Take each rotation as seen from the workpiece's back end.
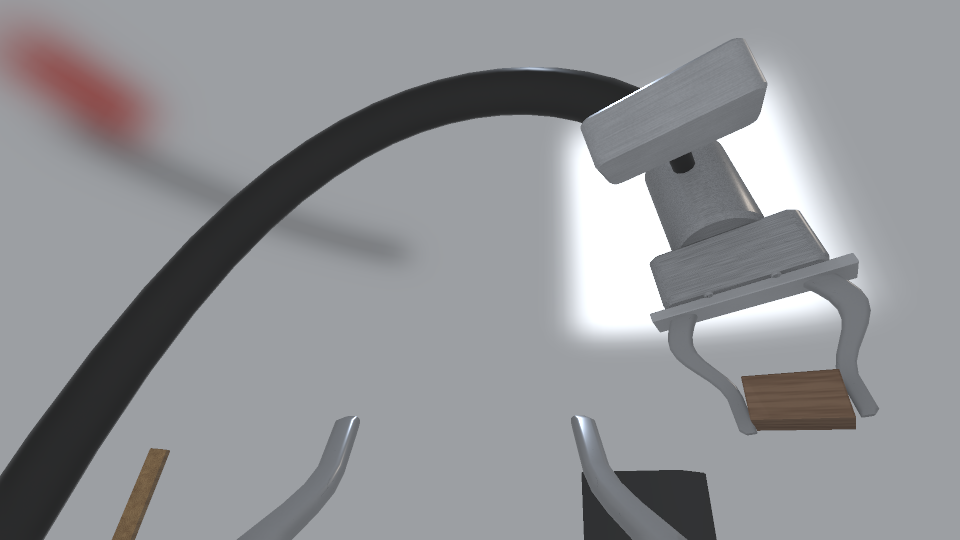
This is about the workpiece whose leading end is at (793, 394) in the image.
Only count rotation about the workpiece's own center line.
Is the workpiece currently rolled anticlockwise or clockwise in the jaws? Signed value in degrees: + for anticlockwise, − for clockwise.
+9
